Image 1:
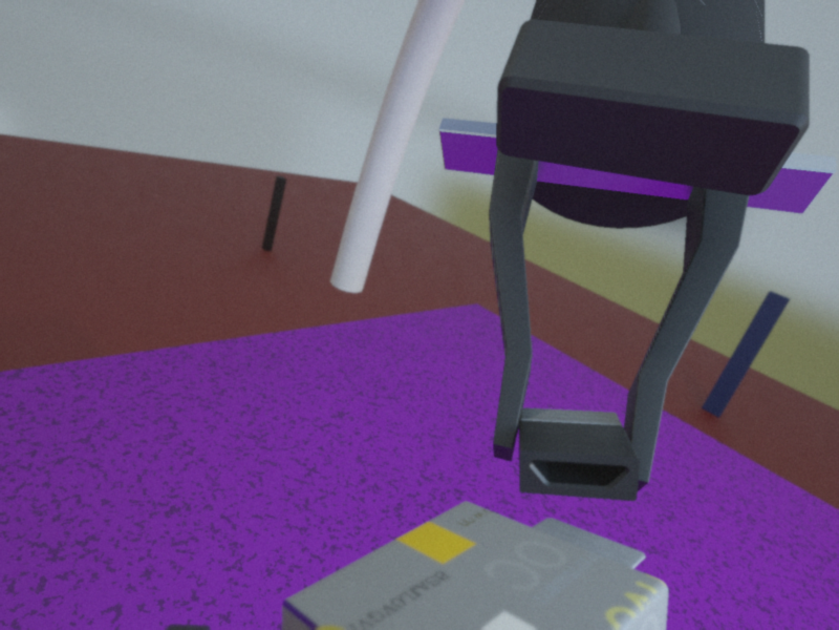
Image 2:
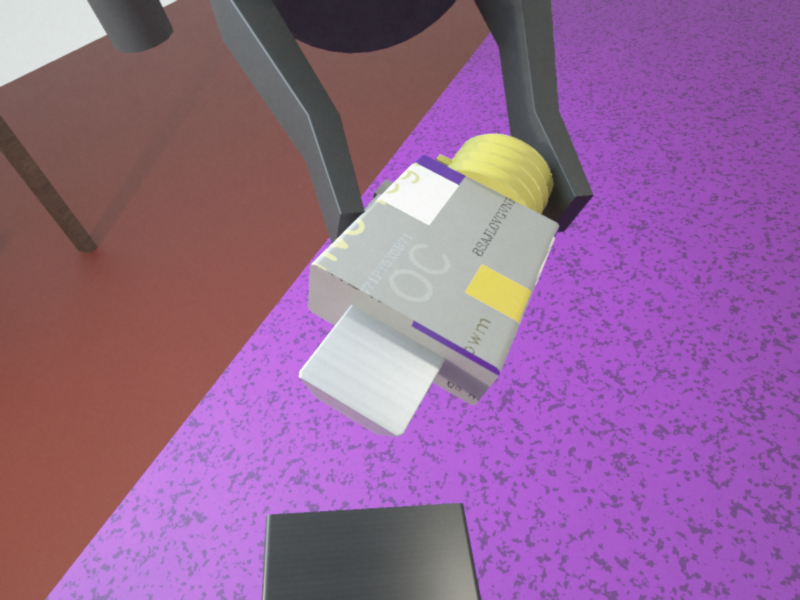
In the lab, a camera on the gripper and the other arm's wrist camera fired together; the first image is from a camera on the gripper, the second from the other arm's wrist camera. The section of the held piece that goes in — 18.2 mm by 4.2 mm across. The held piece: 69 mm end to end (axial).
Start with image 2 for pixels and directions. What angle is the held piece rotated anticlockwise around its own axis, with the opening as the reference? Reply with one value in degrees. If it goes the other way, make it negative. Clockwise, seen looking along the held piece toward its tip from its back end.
1
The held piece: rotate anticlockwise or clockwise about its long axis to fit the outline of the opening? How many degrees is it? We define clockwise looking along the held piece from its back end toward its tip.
Clockwise, 1°
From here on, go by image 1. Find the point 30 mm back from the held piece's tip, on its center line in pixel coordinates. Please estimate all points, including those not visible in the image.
(491, 624)
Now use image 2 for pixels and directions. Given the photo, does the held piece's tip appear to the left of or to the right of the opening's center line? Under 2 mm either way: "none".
none
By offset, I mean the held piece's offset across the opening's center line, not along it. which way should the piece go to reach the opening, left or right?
right
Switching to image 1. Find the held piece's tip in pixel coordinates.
(594, 545)
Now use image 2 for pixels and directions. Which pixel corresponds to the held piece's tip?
(346, 411)
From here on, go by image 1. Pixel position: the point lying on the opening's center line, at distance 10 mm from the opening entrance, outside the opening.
(584, 501)
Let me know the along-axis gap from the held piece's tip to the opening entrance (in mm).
17.3 mm
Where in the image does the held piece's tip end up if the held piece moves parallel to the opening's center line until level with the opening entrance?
(581, 494)
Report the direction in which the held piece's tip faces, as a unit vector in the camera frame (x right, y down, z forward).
[0.69, -0.04, 0.73]
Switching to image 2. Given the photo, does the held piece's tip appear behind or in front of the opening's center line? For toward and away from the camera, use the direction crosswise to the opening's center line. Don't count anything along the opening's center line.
Behind
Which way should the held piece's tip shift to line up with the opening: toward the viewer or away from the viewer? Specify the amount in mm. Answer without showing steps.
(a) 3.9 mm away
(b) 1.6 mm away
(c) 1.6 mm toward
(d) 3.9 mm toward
d
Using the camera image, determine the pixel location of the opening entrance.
(364, 521)
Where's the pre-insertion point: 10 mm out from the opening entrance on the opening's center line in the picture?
(359, 445)
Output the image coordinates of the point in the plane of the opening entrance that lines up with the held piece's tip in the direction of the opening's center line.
(352, 531)
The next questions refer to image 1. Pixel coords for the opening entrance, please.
(578, 475)
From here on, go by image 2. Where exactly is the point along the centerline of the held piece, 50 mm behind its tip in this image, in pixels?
(475, 217)
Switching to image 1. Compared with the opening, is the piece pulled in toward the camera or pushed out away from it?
Pushed out
